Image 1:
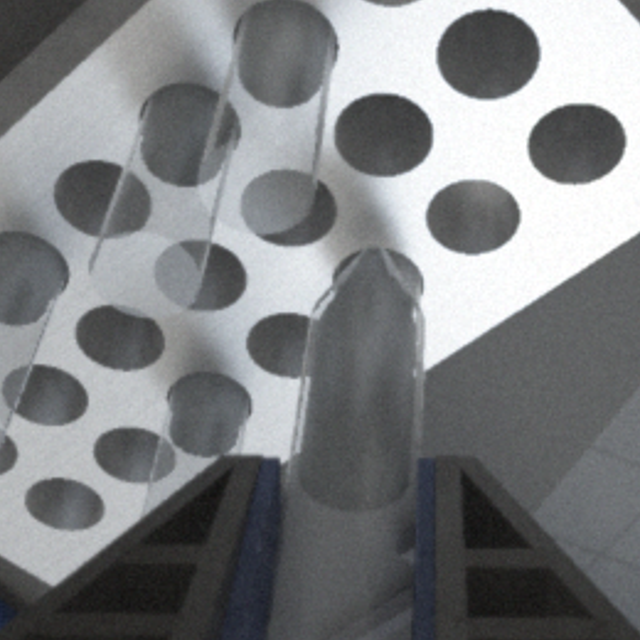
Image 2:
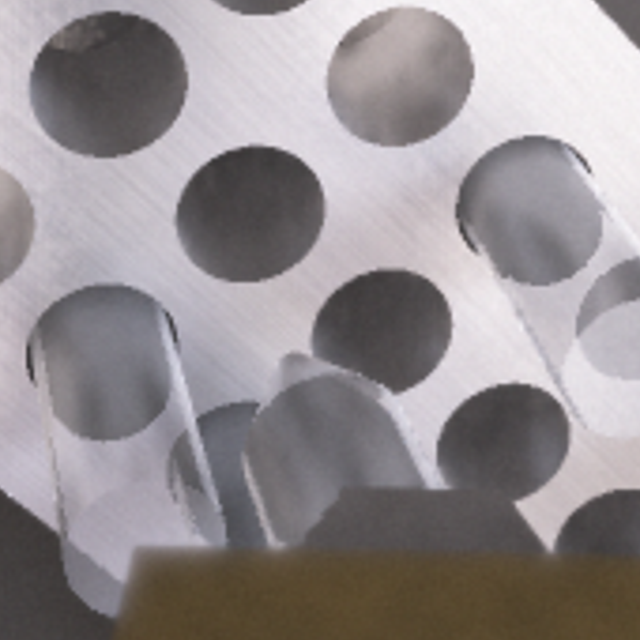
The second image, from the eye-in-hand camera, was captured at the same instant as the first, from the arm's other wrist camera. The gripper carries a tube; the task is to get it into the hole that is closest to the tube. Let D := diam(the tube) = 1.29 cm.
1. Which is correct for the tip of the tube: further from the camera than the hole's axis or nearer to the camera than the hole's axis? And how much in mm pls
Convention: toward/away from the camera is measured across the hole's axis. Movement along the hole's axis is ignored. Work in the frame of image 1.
1.4 mm nearer
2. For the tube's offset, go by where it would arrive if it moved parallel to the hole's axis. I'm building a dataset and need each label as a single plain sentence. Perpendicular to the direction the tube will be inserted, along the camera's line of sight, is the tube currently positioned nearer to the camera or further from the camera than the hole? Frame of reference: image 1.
It is positioned nearer to the camera.
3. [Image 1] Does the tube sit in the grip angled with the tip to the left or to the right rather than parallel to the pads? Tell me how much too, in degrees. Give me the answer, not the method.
1.1° right
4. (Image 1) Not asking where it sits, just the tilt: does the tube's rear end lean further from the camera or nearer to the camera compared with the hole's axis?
further
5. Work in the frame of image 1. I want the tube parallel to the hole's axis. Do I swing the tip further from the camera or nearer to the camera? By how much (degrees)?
1.9° further
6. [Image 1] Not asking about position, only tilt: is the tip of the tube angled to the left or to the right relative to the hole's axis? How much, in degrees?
1.0° right
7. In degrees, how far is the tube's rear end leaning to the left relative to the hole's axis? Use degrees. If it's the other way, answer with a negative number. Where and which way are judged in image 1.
1.0
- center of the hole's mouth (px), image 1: (384, 135)
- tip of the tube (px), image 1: (374, 256)
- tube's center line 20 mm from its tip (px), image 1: (362, 379)
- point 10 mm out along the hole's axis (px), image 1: (381, 177)
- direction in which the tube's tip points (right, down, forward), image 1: [0.03, -0.61, 0.79]
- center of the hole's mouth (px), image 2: (251, 214)
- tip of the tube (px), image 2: (293, 369)
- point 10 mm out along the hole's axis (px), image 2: (270, 264)
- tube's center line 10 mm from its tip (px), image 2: (321, 436)
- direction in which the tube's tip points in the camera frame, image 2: [-0.30, -0.35, 0.89]
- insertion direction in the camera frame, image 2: [-0.27, -0.33, 0.90]
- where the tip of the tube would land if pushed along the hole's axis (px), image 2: (236, 217)
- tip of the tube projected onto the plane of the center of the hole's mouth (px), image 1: (383, 127)
